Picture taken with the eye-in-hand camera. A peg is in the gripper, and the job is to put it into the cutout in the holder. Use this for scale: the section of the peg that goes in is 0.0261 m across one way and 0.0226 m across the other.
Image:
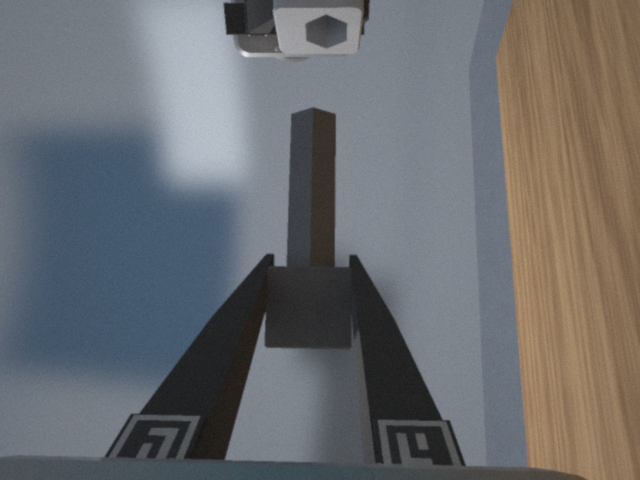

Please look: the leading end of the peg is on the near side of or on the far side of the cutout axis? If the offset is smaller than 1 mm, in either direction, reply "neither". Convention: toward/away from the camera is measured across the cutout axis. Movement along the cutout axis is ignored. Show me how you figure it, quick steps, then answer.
Tip at [314, 120], cutout at [326, 32]
Gap along the axis ≈ 54.2 mm
Pushed straight in, it lands at [315, 29]
Its miss has a component of 3.2 px to the near side
Scale that way ≈ 1.3 px/mm
Offset = 3.2 / 1.3 = 2.5 mm
Final answer: near side
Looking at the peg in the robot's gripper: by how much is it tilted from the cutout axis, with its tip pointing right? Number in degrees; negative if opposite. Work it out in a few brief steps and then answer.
Tip at [314, 120]
50 mm back along its center line: [312, 213]
If it were straight, that would be at [312, 213]
The difference has a component of 0.0 px right
At about 2.02 px/mm, that's 0.0 / 2.02 = 0.0 mm
Its rear end leans asin(0.0 / 50) = 0° that way
Final answer: 0
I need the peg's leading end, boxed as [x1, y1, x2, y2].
[291, 107, 335, 131]
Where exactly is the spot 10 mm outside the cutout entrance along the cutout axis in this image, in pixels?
[326, 48]
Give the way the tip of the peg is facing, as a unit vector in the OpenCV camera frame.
[0.01, -0.98, 0.20]
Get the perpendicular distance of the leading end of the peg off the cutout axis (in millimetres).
6.4
